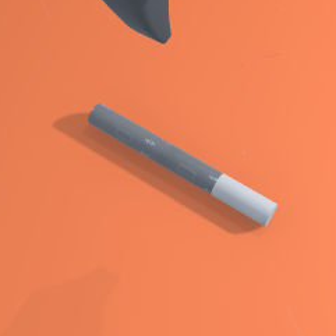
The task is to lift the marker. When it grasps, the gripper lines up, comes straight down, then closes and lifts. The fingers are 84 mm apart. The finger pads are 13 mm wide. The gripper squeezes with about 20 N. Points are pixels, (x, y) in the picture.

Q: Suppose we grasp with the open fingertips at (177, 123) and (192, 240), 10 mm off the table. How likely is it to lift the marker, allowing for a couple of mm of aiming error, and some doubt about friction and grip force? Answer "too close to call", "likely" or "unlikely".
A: too close to call
